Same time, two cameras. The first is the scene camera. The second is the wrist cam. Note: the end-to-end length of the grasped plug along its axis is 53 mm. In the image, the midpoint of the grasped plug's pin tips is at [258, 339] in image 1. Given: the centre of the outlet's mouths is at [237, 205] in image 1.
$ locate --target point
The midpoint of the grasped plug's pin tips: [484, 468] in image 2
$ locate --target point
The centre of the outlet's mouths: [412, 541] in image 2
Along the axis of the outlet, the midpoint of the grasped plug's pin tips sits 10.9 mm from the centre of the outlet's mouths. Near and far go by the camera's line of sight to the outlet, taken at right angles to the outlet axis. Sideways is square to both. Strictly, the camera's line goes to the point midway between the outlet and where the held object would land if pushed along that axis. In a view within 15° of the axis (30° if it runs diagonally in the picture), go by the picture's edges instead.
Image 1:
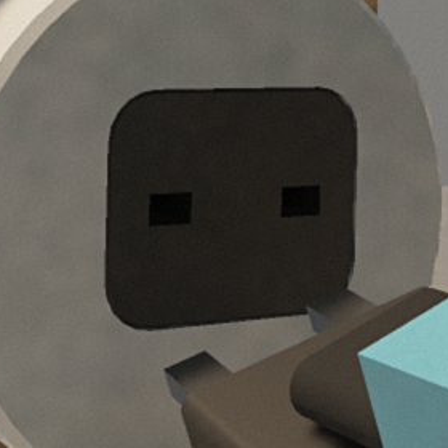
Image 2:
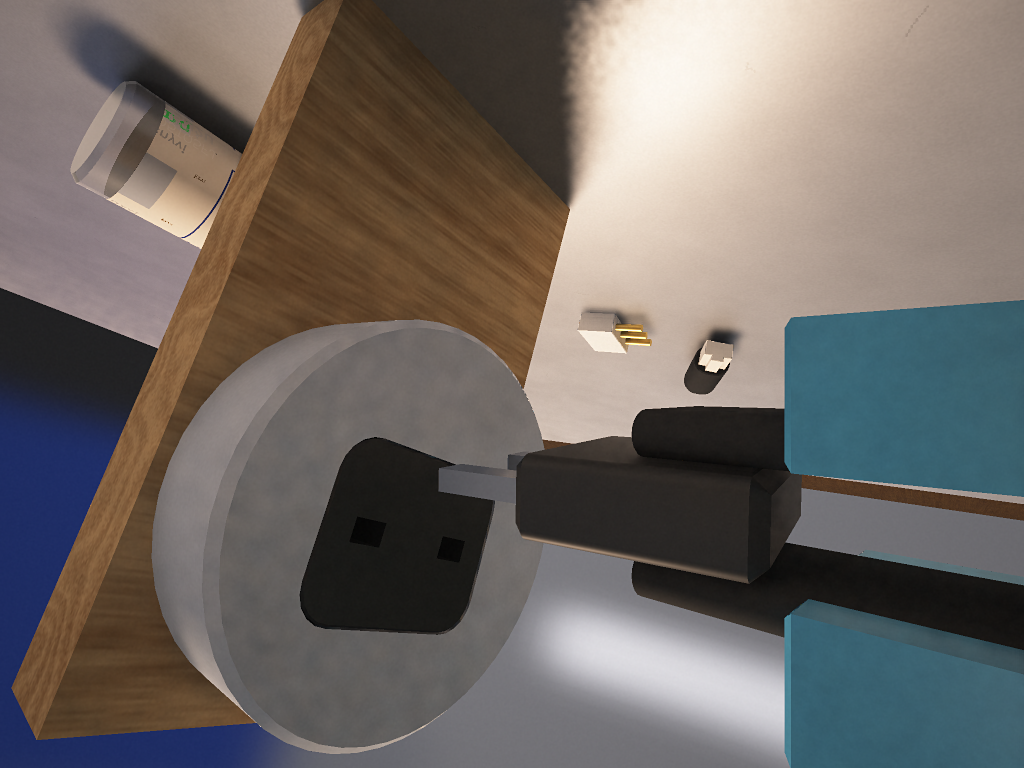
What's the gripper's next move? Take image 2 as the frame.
Tilt the grasped plug's rear end 2.9° down in the image and 7.9° closer to the camera, pivoting on its tip. Turn it 20.4° clockwise, as seen from its rear end. Shift the grasped plug 17 mm down in the image and 3 mm closer to the camera. Then guide it straight in.
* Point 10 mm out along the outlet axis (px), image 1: [274, 215]
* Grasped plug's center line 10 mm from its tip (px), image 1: [289, 361]
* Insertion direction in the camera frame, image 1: [-0.47, 0.00, 0.88]
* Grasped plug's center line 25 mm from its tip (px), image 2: [604, 484]
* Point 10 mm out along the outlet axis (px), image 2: [447, 552]
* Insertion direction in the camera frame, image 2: [-0.75, -0.03, 0.66]
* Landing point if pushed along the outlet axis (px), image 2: [445, 462]
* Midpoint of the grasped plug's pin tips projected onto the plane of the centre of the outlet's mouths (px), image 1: [218, 322]
